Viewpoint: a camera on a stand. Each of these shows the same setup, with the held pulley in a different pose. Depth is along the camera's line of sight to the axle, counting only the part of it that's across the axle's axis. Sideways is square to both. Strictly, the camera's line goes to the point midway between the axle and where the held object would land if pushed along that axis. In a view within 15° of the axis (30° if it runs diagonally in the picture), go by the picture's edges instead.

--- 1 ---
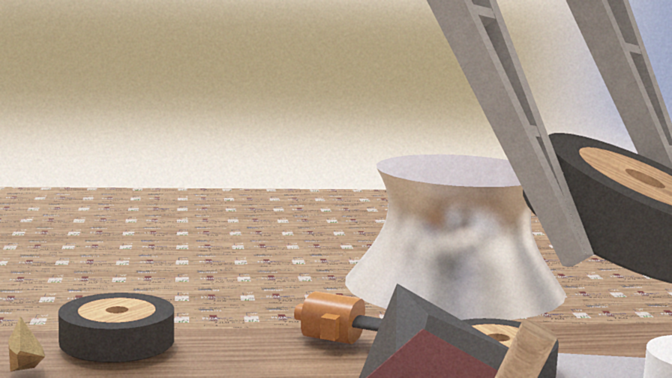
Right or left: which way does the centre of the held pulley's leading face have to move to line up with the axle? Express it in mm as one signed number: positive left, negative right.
6.0
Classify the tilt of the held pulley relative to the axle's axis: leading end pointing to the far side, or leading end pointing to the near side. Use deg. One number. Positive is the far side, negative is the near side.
0
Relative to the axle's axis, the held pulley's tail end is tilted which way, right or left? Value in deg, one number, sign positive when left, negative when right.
1
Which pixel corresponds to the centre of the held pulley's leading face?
(617, 234)
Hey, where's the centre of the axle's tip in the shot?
(539, 330)

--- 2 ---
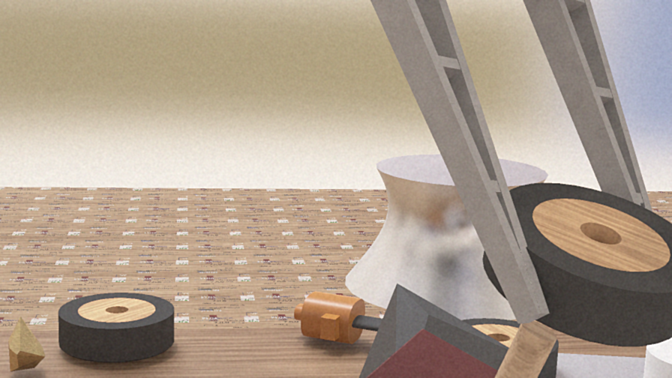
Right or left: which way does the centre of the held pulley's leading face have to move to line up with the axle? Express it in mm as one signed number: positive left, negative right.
4.1
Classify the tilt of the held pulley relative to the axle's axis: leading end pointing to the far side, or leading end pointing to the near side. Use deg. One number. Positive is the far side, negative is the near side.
9
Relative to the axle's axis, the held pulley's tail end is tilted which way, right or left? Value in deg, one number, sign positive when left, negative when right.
6
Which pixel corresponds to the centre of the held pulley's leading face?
(581, 286)
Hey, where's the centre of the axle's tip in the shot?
(539, 330)

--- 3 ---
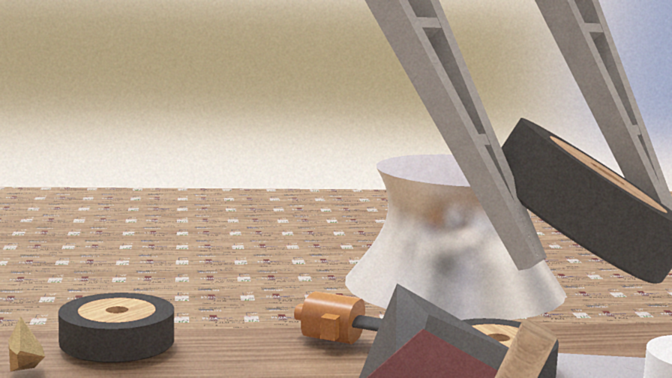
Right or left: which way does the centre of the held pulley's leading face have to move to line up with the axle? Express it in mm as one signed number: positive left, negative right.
-3.8
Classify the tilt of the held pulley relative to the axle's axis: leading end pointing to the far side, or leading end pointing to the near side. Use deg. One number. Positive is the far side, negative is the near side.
-9
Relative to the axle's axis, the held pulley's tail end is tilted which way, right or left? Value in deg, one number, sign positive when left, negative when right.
-9
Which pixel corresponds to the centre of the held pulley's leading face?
(572, 225)
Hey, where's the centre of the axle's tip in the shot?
(539, 330)
